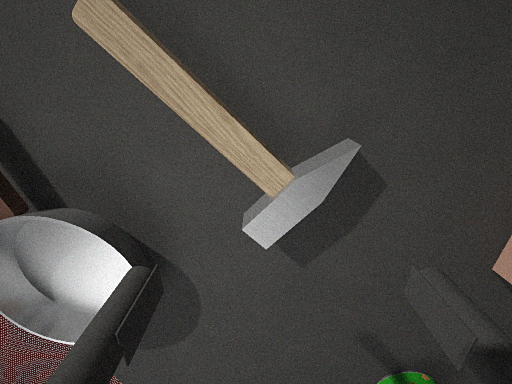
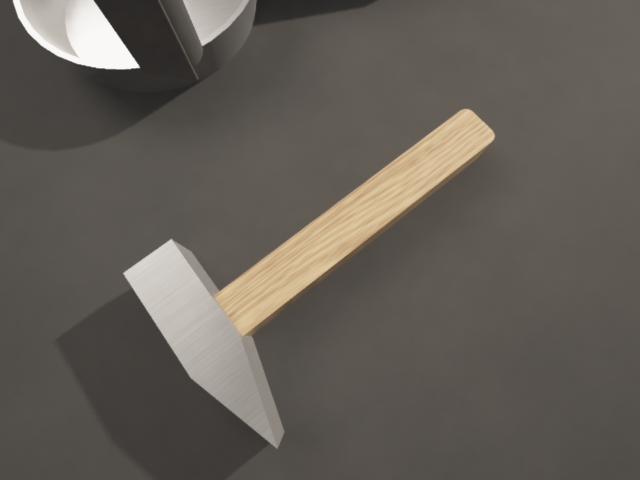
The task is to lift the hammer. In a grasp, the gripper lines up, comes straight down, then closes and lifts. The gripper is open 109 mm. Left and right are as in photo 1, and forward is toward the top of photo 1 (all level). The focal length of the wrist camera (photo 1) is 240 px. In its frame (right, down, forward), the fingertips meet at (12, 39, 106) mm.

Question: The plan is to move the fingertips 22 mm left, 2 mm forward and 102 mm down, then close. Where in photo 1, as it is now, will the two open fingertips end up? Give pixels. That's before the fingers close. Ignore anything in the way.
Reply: (180, 187) and (311, 187)

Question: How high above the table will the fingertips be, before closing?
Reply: 19 mm

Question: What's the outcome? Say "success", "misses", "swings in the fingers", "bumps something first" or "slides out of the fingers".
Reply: bumps something first

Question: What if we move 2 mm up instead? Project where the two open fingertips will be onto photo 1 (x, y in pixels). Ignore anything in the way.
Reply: (159, 281) and (410, 283)

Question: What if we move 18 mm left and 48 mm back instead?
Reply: (141, 348) and (349, 351)

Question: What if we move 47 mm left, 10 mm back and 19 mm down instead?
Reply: (90, 267) and (293, 268)
